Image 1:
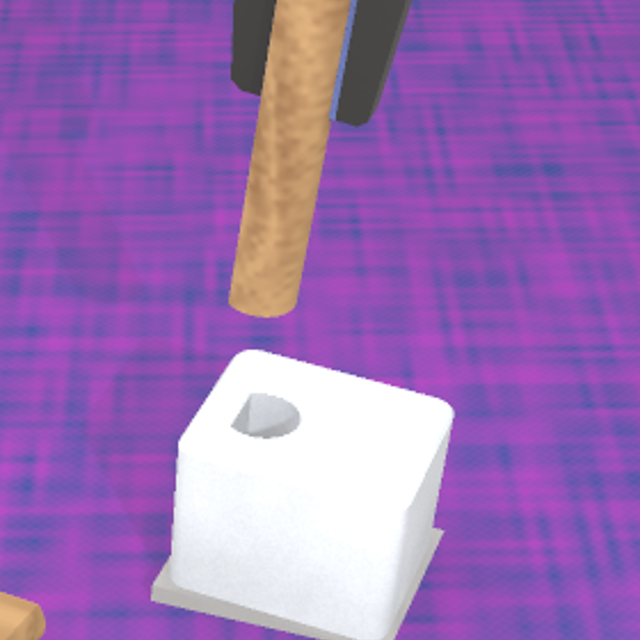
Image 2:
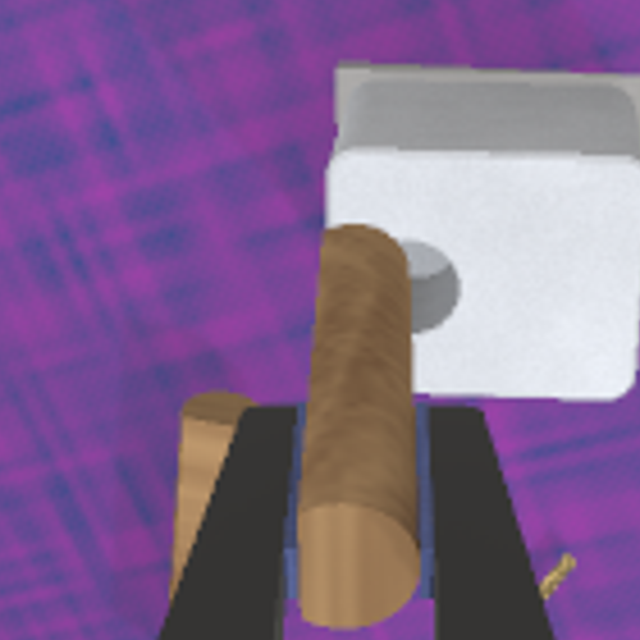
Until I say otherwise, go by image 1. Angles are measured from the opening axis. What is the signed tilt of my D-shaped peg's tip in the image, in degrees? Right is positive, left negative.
-4°
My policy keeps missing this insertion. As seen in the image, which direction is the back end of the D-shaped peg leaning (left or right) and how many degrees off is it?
Right, 4 degrees
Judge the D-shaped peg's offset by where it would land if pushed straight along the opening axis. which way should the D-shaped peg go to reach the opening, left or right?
right
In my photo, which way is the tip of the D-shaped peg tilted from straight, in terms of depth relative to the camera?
Away from the camera
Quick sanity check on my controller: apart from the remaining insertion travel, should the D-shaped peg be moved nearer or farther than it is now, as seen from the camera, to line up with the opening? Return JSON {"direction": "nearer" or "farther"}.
{"direction": "nearer"}
